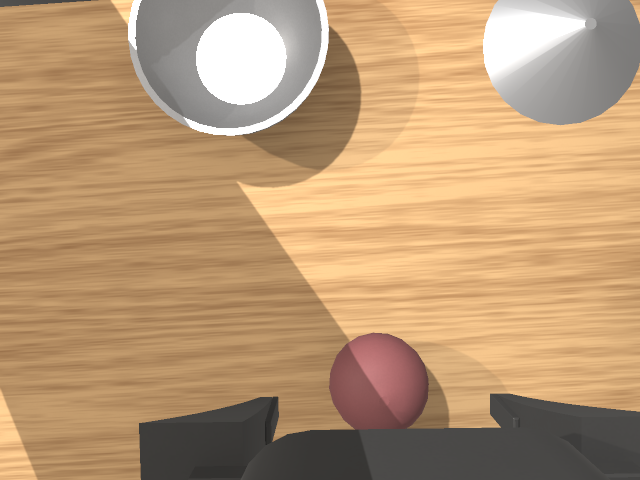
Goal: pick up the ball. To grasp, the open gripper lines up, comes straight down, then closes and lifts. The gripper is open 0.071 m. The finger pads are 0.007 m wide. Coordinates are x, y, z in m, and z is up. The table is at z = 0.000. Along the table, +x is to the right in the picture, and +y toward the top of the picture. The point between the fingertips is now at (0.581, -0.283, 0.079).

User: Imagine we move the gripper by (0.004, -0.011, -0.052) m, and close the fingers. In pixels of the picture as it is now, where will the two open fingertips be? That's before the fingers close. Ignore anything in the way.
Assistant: (298, 387) and (457, 384)

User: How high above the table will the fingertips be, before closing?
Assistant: 0.027 m

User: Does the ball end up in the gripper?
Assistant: Yes.

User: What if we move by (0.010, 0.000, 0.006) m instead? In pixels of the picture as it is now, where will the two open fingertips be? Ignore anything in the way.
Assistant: (305, 414) and (525, 411)

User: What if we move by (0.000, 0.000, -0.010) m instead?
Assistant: (281, 395) and (479, 392)
